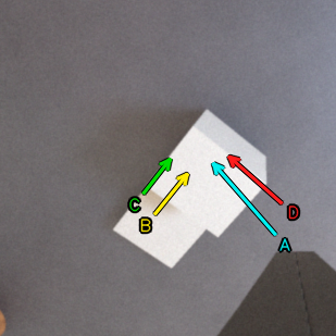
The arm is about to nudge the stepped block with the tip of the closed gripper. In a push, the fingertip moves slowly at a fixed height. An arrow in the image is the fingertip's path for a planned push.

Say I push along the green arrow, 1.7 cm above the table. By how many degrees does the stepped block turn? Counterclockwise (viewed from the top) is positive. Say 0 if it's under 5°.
-22

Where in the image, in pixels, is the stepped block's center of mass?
[201, 181]

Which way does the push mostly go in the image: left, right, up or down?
up

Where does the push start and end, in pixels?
From [143, 193] to [169, 159]
